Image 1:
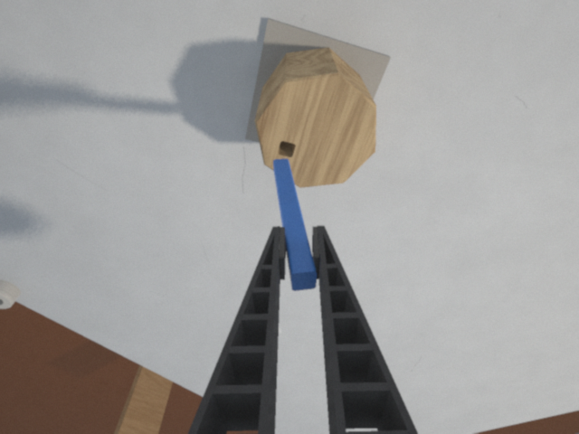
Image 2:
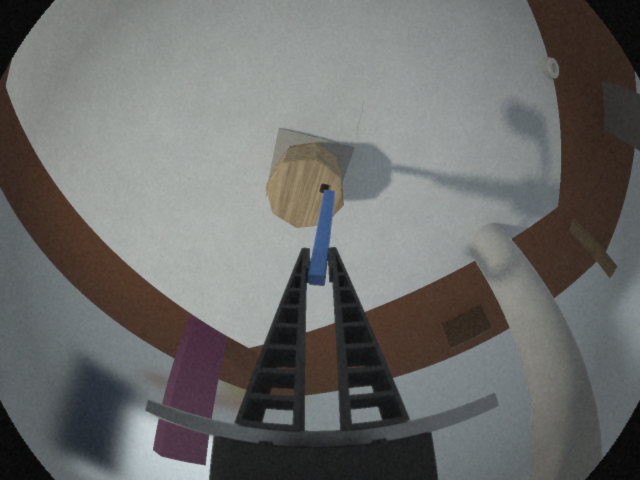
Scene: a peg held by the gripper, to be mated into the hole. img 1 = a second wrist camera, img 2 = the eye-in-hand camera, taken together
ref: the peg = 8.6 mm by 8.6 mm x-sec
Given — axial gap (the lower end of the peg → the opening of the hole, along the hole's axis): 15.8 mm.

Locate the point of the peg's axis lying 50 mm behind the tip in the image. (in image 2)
[323, 234]
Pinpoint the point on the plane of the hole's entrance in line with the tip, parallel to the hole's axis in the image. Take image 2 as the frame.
[328, 186]
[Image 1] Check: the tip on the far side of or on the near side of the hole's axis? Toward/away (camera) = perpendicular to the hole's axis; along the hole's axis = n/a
Far side
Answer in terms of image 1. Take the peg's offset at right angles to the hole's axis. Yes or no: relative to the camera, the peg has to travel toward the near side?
Yes
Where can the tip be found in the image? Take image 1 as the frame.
[281, 166]
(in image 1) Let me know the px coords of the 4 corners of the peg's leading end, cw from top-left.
[272, 159], [288, 158], [289, 172], [273, 173]
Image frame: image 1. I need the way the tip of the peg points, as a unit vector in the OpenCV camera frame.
[-0.14, -0.57, 0.81]
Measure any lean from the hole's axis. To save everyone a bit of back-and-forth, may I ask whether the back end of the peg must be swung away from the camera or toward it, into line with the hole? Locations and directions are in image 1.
Away
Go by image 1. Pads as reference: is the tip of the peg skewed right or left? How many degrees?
Left, 7 degrees
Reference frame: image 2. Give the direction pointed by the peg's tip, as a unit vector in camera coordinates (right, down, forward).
[0.11, -0.65, 0.75]
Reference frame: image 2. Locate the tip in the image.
[329, 194]
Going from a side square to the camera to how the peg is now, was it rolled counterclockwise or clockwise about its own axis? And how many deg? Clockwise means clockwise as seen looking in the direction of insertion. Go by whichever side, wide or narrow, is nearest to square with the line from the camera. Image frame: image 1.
Clockwise, 7 degrees
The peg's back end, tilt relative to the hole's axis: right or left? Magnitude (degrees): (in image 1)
Right, 7 degrees
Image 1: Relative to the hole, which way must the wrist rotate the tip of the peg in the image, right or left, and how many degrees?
Right, 7 degrees
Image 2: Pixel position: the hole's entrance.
[325, 188]
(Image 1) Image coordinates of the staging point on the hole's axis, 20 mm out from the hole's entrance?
[285, 166]
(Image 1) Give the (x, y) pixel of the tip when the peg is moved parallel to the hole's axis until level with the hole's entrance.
[282, 152]
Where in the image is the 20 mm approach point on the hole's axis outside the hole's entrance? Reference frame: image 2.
[326, 199]
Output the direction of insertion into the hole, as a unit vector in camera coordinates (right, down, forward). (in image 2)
[-0.01, -0.62, 0.79]
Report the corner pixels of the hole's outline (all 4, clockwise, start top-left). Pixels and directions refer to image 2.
[321, 182], [331, 185], [328, 194], [318, 192]
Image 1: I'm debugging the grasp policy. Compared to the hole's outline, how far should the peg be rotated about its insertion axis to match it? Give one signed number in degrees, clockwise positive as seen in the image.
16°
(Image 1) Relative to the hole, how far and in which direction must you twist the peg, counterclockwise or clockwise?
Twist it 16° clockwise.
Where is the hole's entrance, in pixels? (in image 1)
[286, 149]
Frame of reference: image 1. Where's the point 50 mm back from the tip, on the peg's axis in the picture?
[291, 218]
